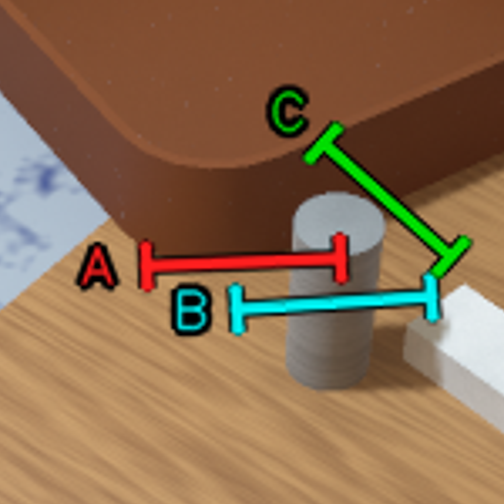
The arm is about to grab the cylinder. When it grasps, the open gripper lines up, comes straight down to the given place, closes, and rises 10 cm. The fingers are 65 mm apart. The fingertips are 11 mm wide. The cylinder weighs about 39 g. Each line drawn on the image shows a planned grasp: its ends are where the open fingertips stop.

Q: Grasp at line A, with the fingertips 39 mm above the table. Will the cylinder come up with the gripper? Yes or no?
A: No
